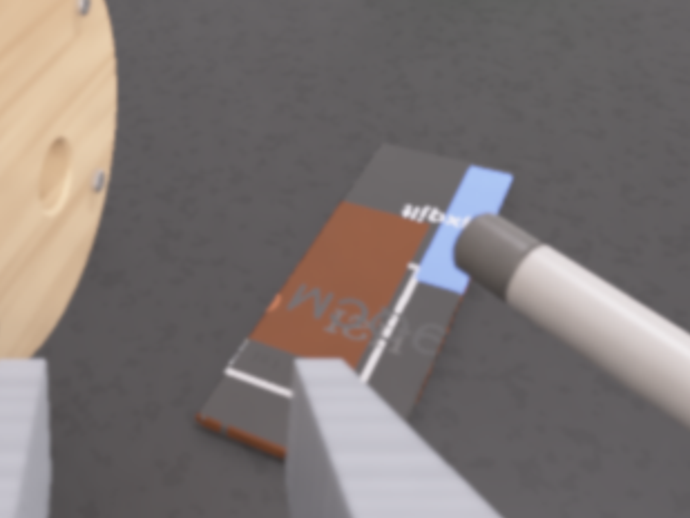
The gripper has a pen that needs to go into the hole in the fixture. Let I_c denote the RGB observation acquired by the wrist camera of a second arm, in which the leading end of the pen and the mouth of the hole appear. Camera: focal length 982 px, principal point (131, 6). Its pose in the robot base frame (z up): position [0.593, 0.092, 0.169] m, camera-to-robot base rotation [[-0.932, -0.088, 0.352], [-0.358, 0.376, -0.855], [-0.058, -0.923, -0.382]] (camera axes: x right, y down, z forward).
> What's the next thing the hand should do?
Tilt the pen's rear end 24° up in the image and 24° away from the camera, pivoting on its leading end. Shift the pen 1.0 mm down in the image and 2.3 mm away from the camera. Then guide it straight in.

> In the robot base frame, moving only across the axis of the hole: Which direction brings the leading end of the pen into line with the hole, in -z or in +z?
-z

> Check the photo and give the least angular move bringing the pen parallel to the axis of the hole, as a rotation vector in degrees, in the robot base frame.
[0, 7, 33]

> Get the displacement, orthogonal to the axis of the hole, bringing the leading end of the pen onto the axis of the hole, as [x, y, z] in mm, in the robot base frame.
[0.0, -1.3, -2.1]

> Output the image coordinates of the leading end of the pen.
(469, 237)

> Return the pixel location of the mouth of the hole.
(56, 175)

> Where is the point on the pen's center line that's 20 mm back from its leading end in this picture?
(581, 311)

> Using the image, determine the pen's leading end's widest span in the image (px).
55

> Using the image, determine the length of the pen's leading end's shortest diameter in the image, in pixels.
23

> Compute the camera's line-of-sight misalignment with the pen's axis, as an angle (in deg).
67

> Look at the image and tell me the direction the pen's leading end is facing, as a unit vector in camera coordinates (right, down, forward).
[-0.59, -0.38, 0.71]

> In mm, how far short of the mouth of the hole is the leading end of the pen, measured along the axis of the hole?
75.8 mm

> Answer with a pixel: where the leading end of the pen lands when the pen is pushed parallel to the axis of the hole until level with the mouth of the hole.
(52, 170)
